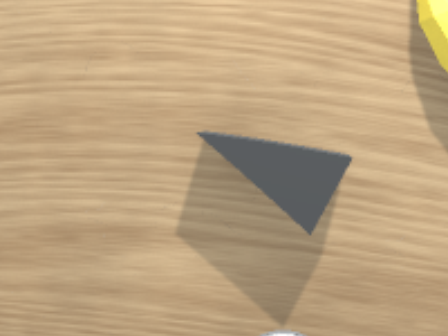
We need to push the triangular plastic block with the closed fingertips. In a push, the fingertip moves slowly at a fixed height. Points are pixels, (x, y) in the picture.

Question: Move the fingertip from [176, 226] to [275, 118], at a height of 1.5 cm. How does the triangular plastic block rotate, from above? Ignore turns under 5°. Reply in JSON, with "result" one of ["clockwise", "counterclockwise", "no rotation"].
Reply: {"result": "clockwise"}
